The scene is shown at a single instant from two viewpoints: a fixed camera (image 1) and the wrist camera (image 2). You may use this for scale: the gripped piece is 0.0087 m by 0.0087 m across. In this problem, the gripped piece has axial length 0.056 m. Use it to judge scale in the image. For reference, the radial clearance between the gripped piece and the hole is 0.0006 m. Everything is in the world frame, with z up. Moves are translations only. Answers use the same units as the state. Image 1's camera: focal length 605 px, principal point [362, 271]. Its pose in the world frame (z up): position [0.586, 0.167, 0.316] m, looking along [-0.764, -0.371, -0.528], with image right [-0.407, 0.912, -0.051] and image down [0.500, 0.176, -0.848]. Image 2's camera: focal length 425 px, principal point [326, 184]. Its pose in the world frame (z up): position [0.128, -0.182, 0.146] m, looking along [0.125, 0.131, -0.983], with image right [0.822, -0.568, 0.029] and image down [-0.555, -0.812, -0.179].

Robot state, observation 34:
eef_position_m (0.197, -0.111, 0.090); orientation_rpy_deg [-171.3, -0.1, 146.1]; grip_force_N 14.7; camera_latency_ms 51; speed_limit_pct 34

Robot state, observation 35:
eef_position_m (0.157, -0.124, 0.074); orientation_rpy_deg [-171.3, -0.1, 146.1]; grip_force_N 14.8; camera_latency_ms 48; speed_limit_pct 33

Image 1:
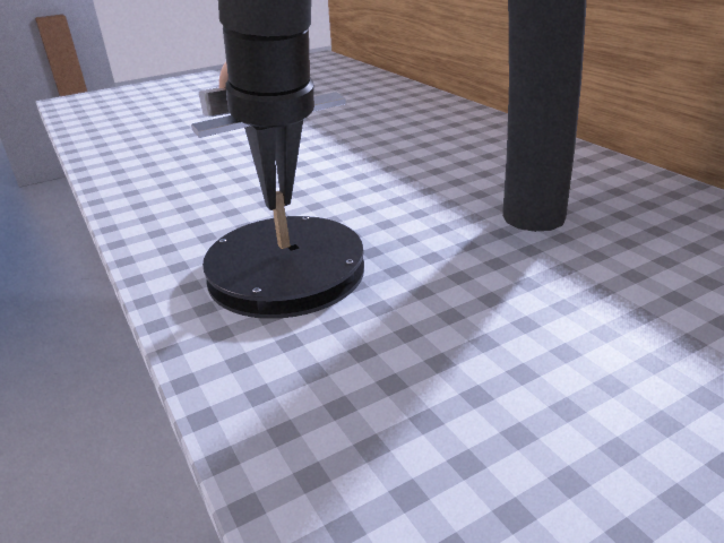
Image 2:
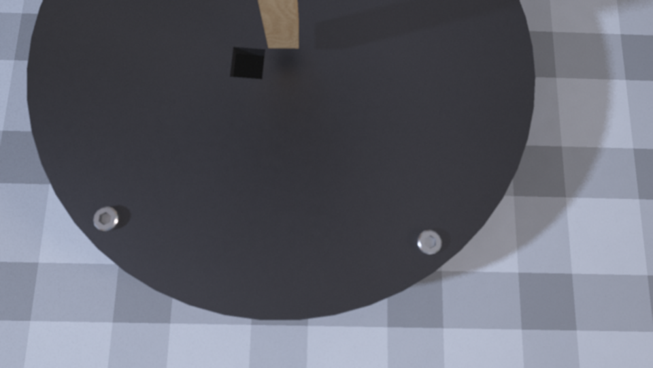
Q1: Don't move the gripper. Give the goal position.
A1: (0.157, -0.124, 0.074)
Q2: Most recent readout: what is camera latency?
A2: 48 ms
